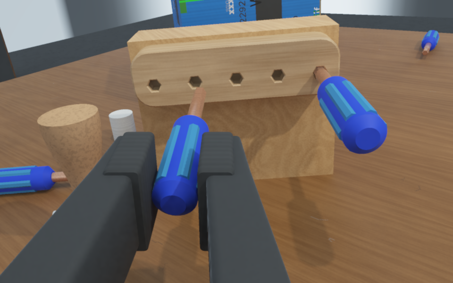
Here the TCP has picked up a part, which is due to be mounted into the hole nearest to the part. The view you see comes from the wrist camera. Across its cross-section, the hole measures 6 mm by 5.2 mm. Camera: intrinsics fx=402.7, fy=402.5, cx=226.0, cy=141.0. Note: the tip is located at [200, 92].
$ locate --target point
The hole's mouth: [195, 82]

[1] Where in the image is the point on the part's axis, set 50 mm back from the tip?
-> [184, 156]
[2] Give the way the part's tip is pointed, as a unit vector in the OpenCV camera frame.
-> [0.05, -0.53, 0.85]
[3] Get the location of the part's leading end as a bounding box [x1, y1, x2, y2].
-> [194, 87, 206, 97]
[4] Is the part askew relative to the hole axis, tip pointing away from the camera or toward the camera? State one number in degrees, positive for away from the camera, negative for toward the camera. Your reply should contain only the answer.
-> -6
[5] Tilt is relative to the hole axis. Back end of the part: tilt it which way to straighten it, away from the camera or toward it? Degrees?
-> Toward the camera, 6°
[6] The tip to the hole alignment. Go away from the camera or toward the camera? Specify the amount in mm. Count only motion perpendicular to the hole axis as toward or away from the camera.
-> Toward, 1 mm
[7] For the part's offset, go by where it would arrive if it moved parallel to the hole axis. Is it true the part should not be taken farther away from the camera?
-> Yes
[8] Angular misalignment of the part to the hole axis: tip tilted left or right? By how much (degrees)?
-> Right, 1°
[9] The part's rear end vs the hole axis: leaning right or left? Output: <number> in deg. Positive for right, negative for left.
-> -1
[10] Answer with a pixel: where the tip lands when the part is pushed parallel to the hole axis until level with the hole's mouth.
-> [201, 86]
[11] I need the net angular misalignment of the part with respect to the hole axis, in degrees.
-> 7°
